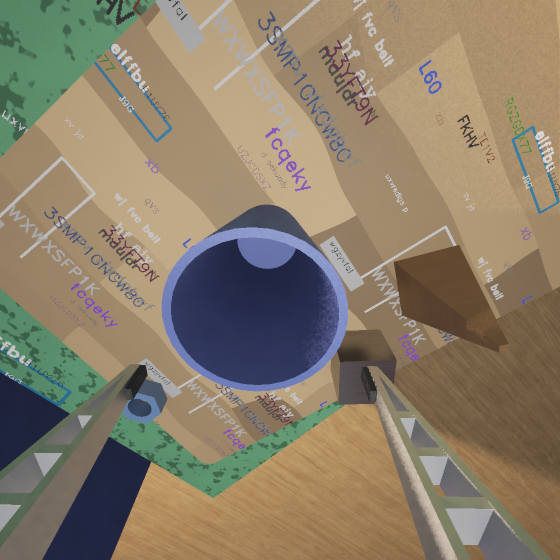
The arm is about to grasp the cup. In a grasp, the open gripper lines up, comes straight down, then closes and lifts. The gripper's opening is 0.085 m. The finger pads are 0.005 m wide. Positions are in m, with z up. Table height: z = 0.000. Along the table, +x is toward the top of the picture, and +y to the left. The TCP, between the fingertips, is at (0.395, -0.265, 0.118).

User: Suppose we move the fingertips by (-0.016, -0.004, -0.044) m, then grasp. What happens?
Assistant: It slips out as the fingers close.

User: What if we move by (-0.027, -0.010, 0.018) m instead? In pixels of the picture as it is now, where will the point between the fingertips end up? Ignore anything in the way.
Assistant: (278, 459)

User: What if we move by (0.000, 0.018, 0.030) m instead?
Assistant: (188, 433)
